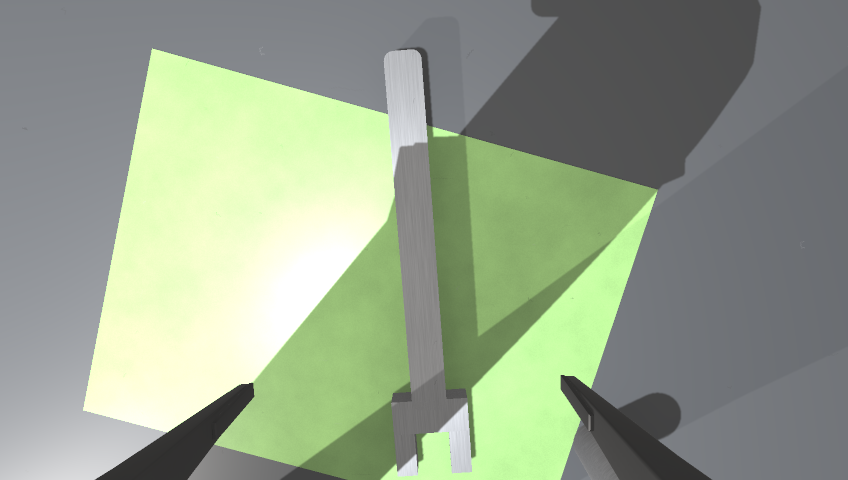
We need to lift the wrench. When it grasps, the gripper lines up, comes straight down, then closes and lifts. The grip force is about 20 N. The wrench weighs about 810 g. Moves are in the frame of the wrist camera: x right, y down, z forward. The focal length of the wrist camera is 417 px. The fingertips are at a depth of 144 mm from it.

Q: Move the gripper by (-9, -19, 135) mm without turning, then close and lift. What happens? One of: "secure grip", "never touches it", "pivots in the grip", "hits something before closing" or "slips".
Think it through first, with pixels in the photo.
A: Open fingertips: (323, 289) and (481, 285)
Their height above the table: 8 mm
Way in: clear.
The fingers overlap it by 6 mm from their tips.
Width at the pads: 23 mm
Once gripped, the pads press on it head-on.
Weight: about 810 g
Center of mass: (421, 291), 3 mm horizontally from the middle of where it's gripped
The pads can hold that.
Answer: secure grip

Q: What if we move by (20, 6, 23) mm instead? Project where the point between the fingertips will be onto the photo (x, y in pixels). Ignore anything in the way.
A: (457, 380)

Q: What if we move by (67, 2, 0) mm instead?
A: (600, 392)
